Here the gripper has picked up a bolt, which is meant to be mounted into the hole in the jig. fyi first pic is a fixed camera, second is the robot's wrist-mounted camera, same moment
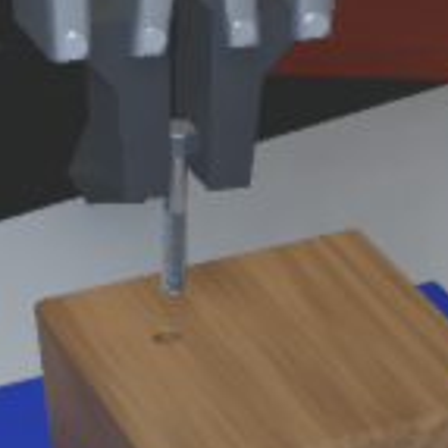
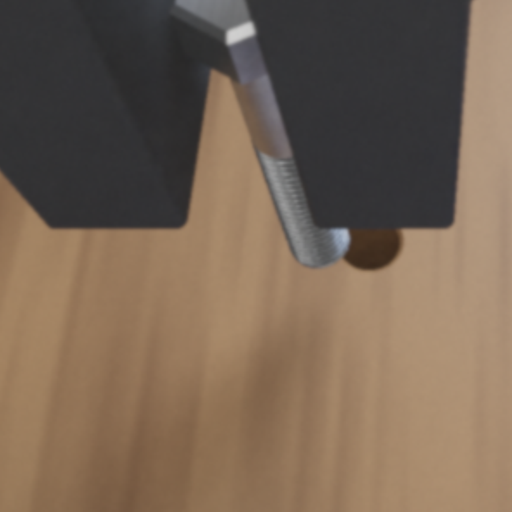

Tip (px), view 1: [173, 288]
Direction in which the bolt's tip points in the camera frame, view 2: [0.00, 0.52, 0.85]
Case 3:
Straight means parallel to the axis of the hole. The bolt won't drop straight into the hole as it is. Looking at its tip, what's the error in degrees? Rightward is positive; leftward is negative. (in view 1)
-5°
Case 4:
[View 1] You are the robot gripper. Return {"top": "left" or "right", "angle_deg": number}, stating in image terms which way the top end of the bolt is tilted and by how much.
{"top": "right", "angle_deg": 5}
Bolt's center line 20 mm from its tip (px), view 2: [279, 115]
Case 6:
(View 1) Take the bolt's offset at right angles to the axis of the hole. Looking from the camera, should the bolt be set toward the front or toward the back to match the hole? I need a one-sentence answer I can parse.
It should be set toward the front.
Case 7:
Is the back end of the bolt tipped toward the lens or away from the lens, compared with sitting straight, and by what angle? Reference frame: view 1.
Away from the lens, 2°
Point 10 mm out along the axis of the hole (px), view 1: [163, 293]
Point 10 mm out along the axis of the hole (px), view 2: [367, 187]
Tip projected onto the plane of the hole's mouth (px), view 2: [324, 285]
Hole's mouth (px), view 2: [369, 241]
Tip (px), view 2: [319, 243]
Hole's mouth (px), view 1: [167, 336]
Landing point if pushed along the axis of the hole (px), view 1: [176, 322]
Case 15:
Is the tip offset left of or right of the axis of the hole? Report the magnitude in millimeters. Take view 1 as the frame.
2.1 mm right
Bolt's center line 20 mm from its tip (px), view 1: [174, 198]
